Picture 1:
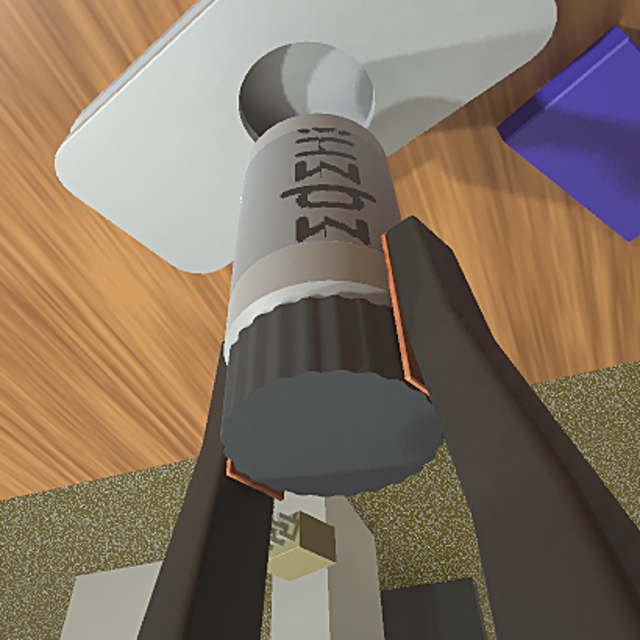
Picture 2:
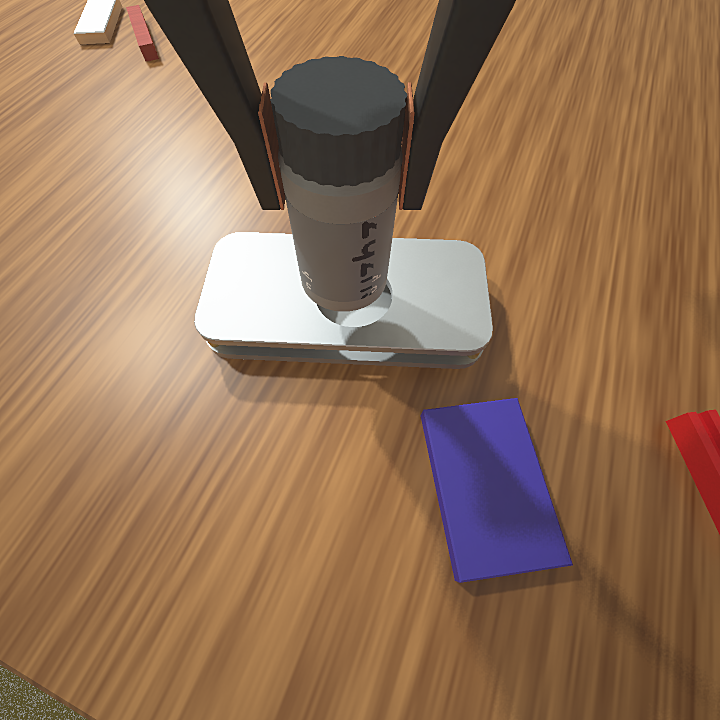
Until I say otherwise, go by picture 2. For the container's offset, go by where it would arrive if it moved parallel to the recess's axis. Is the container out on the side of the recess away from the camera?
No
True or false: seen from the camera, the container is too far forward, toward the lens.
True
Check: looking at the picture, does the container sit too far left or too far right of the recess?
Too far left
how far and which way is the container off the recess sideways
4 mm left
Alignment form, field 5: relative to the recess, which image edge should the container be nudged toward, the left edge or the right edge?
Right edge
